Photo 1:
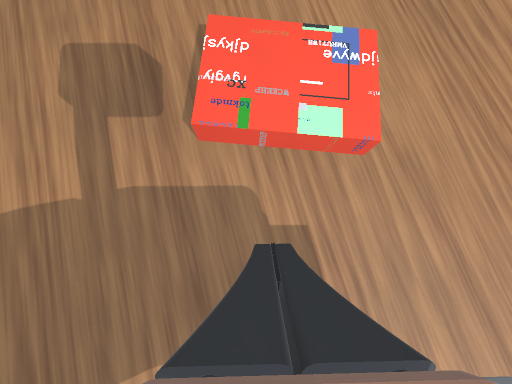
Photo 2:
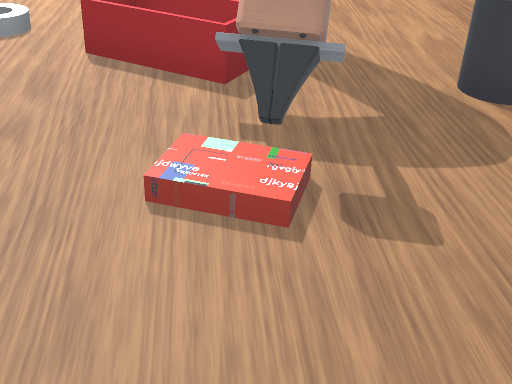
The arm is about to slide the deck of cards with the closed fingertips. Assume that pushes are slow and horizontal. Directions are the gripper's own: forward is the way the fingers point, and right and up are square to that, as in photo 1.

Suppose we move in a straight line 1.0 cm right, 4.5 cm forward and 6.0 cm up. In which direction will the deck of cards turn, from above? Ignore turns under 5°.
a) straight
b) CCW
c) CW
a
